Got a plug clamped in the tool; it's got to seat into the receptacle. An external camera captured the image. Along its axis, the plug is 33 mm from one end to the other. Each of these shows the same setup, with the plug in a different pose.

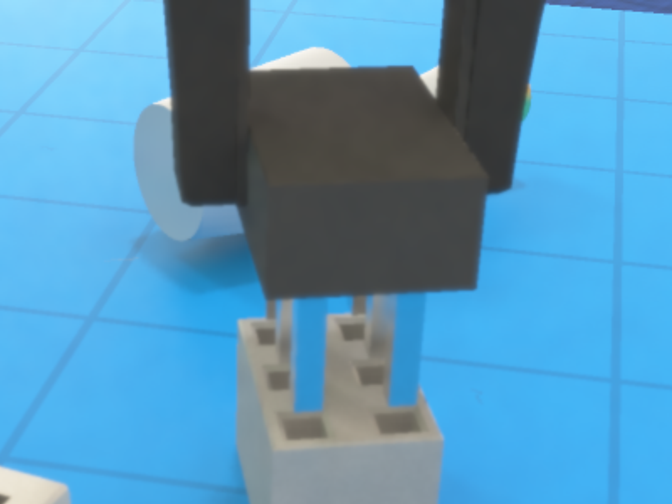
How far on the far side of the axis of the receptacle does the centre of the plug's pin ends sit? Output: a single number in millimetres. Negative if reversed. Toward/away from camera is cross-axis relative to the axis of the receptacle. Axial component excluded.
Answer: 0.0
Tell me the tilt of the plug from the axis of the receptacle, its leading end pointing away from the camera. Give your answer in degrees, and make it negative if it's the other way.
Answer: 0
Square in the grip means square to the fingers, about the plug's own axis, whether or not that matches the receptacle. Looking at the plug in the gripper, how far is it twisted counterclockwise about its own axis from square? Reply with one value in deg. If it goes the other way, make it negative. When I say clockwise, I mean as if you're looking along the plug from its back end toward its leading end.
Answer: 0
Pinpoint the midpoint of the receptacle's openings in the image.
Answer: (334, 373)
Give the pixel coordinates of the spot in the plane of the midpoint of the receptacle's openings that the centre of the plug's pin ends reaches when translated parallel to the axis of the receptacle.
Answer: (334, 373)

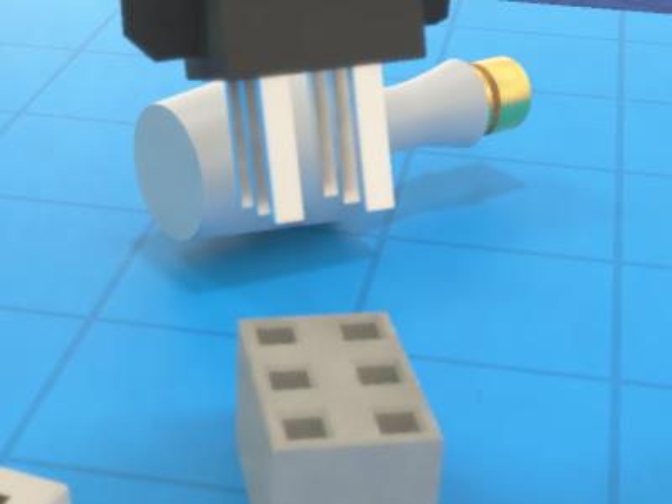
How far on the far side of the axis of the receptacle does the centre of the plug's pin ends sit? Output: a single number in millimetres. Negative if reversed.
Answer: 15.9
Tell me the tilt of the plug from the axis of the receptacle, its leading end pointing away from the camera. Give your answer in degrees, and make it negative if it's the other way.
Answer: -18
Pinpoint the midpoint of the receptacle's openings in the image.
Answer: (334, 373)
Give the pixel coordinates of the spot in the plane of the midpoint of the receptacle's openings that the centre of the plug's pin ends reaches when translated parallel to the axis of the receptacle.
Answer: (307, 315)

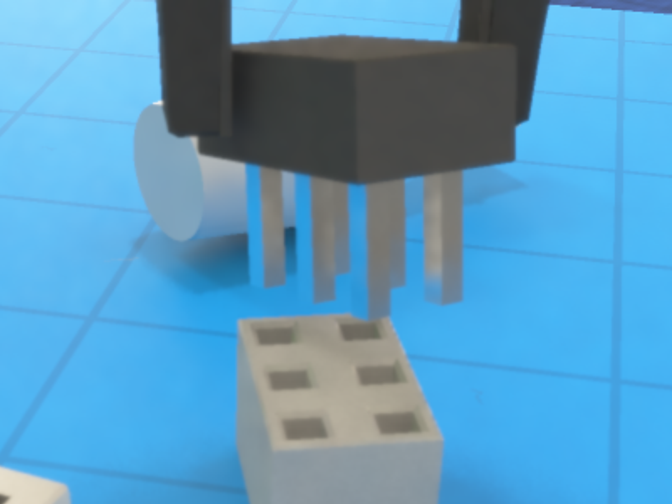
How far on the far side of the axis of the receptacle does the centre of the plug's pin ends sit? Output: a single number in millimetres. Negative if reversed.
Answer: 9.8
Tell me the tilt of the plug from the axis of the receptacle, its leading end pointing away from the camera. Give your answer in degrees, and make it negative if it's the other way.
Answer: -14
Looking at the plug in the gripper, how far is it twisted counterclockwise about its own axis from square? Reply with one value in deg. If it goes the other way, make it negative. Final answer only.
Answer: 25
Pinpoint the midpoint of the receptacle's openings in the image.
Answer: (334, 373)
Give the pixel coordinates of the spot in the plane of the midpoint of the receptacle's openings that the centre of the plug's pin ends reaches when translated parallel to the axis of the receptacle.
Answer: (350, 338)

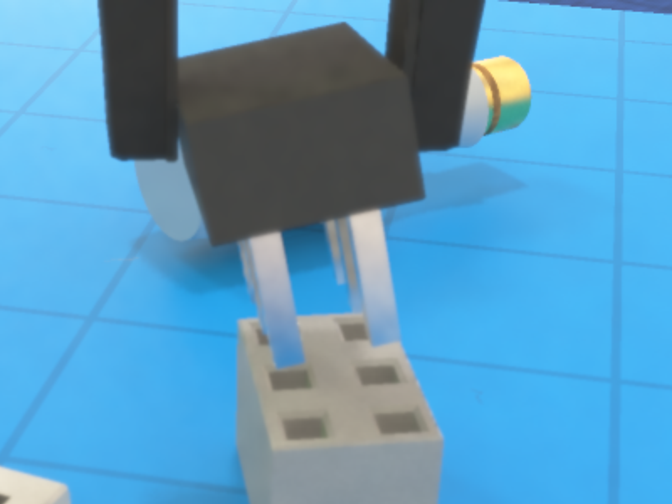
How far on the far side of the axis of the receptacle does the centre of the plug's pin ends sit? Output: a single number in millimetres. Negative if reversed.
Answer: -1.5
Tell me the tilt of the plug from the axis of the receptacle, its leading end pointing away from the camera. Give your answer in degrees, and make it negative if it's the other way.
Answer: -7
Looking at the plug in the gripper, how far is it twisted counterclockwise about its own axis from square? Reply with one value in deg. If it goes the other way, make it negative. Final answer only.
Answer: -1
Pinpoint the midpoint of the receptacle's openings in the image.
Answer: (334, 373)
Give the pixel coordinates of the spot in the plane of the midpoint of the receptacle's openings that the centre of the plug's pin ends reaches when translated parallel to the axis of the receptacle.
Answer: (317, 378)

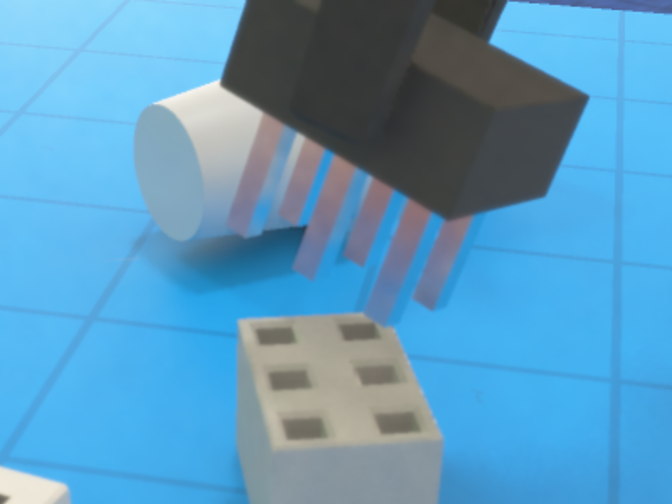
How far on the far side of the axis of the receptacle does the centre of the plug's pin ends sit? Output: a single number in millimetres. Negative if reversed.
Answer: 8.6
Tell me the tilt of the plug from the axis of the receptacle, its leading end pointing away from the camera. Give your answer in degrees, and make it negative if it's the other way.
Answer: -3
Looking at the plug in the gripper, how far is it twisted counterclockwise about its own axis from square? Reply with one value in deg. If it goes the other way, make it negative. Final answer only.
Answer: -14
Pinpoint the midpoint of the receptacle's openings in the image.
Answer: (334, 373)
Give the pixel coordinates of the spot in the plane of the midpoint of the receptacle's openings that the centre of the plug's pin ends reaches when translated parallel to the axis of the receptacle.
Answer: (332, 342)

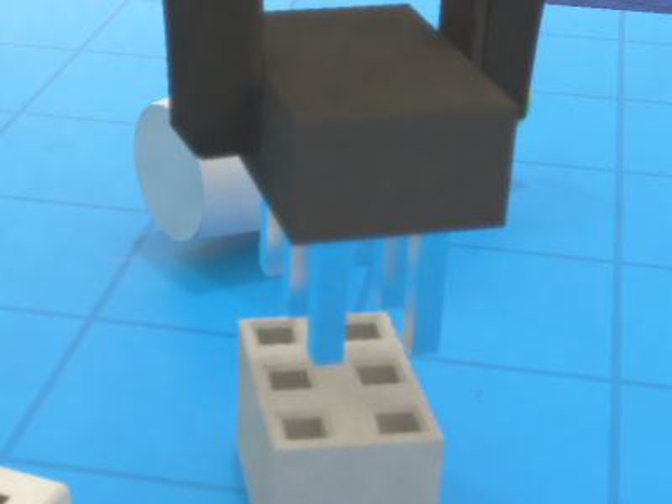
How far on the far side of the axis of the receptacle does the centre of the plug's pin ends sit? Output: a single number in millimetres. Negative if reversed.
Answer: -3.6
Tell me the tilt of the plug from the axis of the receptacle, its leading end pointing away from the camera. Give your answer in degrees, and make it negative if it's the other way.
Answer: 0
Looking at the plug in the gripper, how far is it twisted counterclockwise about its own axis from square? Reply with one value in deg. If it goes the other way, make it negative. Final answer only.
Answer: -6
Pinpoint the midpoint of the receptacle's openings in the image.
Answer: (334, 373)
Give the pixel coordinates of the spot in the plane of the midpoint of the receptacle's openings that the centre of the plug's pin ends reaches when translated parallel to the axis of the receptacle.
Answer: (340, 388)

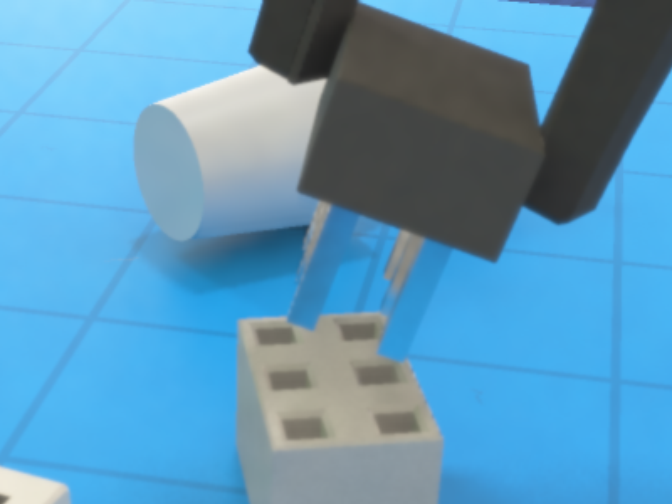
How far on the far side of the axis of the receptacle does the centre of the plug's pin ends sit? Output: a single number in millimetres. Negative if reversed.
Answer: 5.2
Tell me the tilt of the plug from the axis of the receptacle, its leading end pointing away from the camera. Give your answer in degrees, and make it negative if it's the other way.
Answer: -3
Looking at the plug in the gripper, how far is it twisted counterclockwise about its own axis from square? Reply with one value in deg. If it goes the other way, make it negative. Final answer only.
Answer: 26
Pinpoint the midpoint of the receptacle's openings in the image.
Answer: (334, 373)
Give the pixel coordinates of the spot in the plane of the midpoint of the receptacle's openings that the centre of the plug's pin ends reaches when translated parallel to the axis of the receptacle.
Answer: (347, 355)

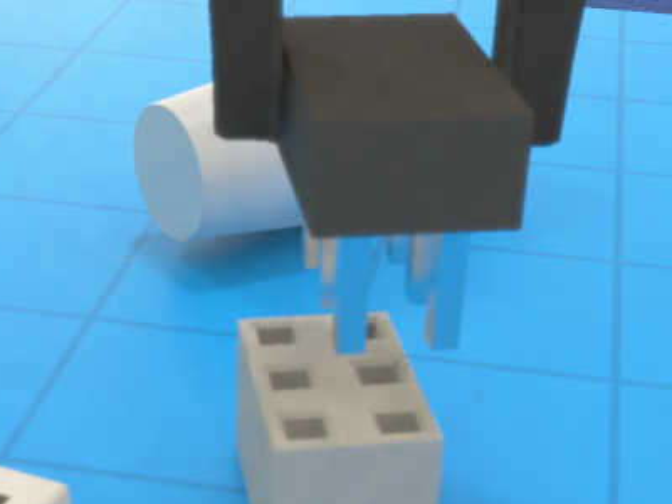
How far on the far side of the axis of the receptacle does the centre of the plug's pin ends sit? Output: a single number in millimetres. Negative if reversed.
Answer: 4.7
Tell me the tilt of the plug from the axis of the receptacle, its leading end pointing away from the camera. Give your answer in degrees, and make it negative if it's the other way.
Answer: 0
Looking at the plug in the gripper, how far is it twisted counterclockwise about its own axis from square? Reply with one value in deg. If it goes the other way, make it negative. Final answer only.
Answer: 8
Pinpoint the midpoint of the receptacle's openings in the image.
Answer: (334, 373)
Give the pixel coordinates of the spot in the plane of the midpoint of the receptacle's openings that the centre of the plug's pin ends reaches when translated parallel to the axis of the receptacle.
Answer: (372, 358)
